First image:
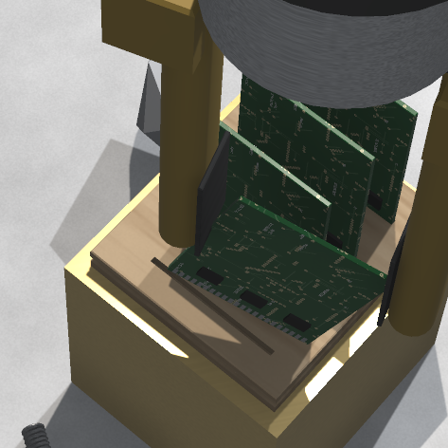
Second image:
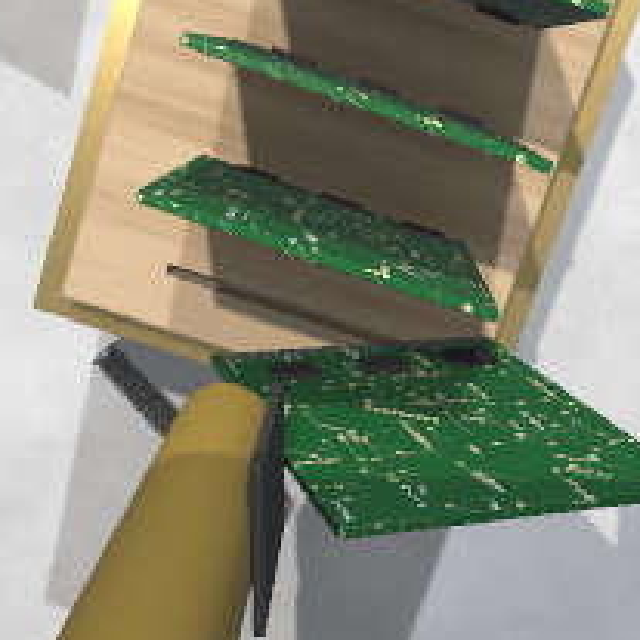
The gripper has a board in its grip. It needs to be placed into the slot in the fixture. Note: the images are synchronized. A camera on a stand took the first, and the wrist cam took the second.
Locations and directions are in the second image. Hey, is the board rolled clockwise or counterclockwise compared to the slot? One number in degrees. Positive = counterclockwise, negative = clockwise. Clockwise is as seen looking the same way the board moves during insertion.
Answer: 18

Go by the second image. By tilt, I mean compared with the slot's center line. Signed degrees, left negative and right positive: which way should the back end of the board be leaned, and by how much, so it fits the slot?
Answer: -18°

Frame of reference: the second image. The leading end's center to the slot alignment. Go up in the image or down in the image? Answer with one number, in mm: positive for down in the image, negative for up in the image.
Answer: -3.5

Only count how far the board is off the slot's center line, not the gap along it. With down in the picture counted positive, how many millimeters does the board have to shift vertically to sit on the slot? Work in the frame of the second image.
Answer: -3.5 mm

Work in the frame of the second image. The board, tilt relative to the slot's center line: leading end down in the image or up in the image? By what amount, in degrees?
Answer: up, 5°

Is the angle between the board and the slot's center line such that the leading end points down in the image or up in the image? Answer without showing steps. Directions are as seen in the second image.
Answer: up
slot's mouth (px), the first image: (211,305)
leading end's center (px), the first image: (238,305)
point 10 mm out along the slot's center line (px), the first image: (212,290)
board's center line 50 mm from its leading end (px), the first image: (294,258)
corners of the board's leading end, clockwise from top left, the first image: (170,265), (308,339), (306,344), (168,270)
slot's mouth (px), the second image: (299,312)
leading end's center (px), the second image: (352,349)
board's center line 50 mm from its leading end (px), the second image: (469,456)
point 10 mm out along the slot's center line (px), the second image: (296,323)
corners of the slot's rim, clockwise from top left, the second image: (168,263), (429,349), (426,360), (165,274)
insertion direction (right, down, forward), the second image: [-0.04, -0.28, 0.96]
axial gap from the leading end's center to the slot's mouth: 14.1 mm
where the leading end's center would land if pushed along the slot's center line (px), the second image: (353,332)
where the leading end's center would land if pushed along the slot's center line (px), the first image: (236,326)

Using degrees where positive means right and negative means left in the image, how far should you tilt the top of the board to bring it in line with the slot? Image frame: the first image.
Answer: -16°

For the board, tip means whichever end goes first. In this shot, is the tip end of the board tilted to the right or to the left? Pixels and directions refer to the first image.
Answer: It's tilted to the left.
